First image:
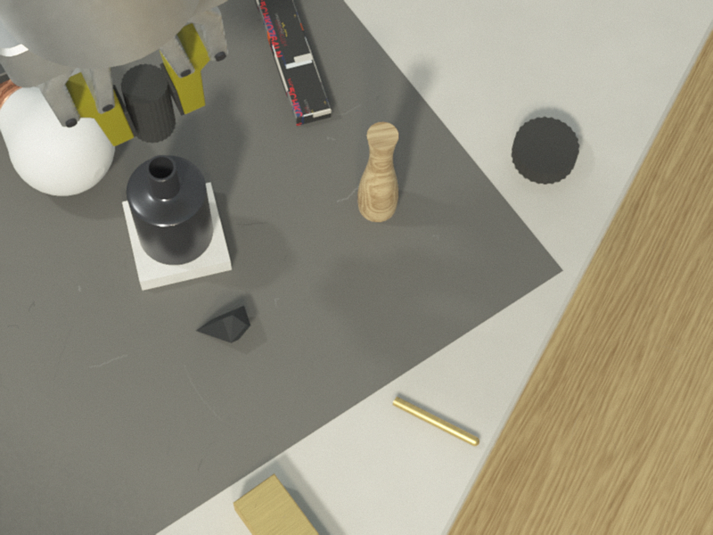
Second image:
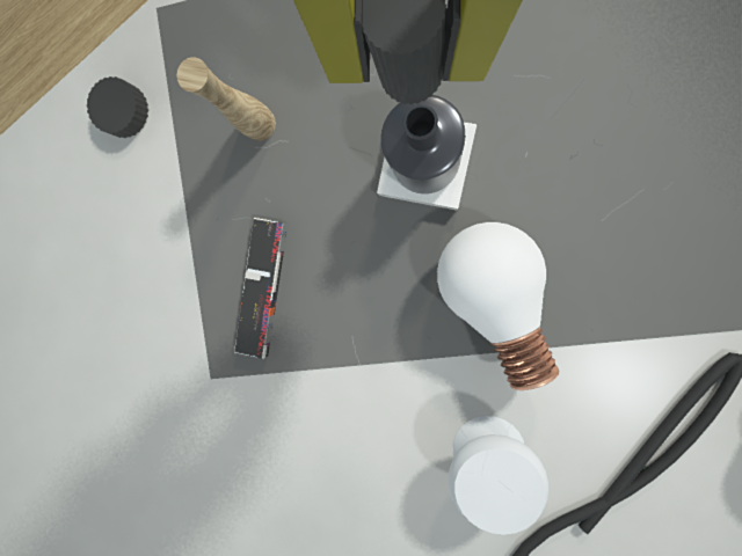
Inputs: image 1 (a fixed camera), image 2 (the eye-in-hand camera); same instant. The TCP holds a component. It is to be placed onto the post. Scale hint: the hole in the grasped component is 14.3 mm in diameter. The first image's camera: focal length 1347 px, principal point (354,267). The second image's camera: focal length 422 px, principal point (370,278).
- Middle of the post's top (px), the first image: (161,167)
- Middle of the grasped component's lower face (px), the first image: (153,123)
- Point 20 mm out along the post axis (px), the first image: (156,146)
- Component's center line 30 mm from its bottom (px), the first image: (144,85)
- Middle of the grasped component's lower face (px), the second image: (411,71)
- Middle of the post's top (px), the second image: (420,121)
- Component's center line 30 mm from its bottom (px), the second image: (402,14)
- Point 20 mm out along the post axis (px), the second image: (417,103)
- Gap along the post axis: 41.6 mm
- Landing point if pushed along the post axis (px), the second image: (418,117)
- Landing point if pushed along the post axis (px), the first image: (164,170)

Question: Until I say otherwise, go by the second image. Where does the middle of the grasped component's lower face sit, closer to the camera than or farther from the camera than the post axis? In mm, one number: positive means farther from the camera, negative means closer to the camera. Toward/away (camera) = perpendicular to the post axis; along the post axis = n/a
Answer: 1.9

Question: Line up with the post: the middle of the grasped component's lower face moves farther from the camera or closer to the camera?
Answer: Closer

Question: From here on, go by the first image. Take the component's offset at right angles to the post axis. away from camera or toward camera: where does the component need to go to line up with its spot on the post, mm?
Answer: away from camera, 1.6 mm
